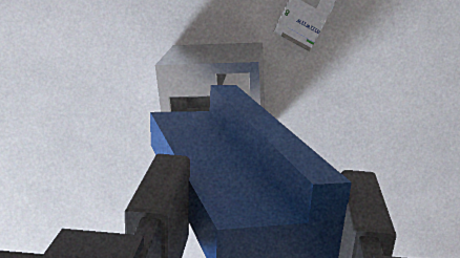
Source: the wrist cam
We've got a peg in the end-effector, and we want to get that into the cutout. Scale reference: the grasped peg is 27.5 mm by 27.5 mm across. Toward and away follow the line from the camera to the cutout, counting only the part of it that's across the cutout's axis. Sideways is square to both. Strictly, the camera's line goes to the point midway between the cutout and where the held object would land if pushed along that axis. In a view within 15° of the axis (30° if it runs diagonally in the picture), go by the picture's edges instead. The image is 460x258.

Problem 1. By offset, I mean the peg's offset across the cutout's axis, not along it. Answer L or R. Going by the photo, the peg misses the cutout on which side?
L

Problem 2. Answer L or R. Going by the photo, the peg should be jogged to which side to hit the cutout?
R

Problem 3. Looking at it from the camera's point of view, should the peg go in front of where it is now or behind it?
behind

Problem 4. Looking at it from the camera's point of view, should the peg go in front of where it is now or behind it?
behind

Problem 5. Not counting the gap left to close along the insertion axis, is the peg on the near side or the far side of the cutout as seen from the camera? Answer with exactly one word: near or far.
near

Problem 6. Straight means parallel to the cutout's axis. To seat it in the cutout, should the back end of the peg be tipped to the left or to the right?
left

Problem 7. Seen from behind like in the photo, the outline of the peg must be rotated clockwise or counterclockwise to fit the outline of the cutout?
counterclockwise
